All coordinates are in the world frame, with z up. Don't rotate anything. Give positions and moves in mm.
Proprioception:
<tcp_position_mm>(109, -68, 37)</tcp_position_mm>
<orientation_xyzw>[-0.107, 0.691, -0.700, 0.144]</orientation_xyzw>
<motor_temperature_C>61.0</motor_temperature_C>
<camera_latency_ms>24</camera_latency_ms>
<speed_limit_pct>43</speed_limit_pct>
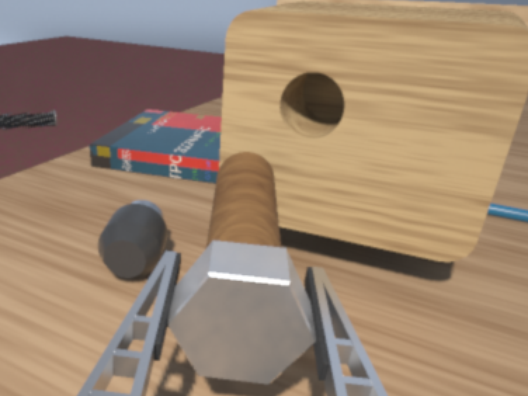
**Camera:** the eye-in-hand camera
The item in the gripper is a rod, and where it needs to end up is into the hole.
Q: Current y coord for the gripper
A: -68
